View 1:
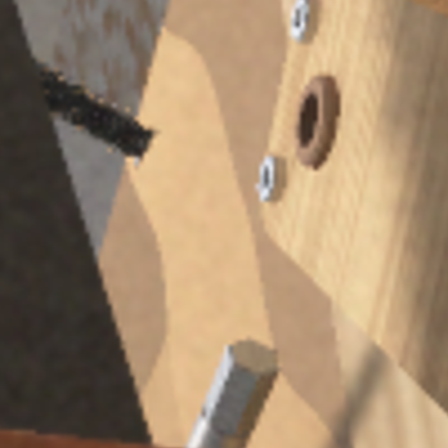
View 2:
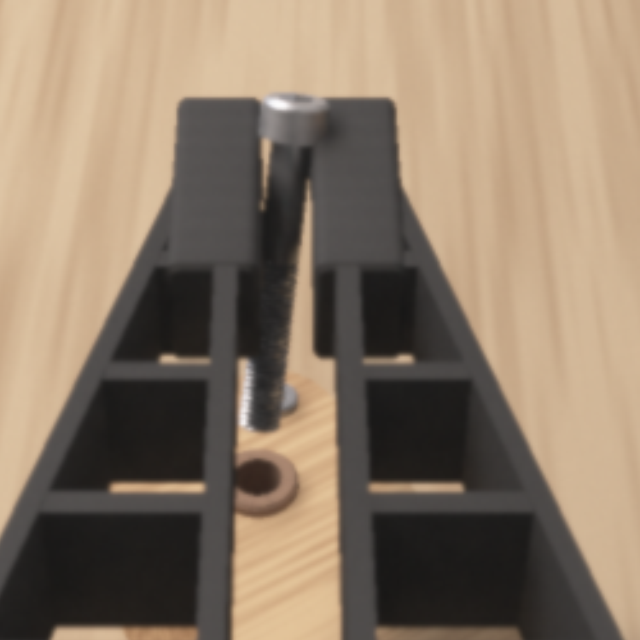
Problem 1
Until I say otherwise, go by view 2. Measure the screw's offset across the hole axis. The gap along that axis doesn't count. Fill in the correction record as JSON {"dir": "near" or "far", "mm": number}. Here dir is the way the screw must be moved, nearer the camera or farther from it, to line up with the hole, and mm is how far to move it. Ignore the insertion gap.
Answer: {"dir": "far", "mm": 7}

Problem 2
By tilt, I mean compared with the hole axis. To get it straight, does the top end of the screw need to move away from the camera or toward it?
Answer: Toward

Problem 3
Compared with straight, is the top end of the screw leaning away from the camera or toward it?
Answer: Away

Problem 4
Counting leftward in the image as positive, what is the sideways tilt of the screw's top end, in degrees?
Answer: -7°

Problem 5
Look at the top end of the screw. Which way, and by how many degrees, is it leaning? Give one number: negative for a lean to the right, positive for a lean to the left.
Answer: -7°
